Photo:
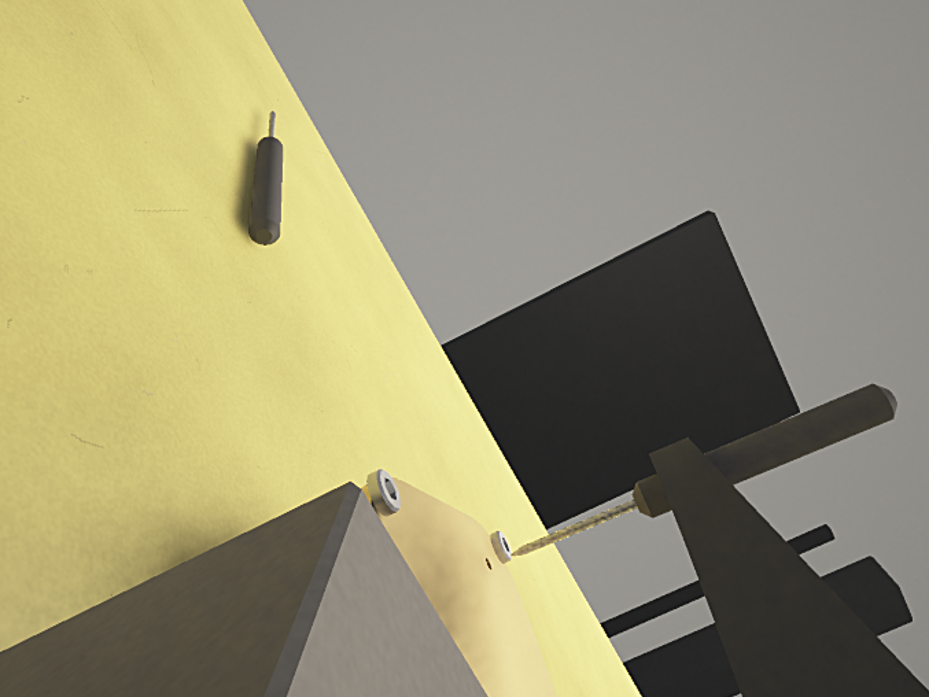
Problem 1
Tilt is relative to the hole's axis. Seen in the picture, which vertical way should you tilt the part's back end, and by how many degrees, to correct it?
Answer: Up, 2°

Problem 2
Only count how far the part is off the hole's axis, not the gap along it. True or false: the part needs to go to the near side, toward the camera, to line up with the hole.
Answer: True
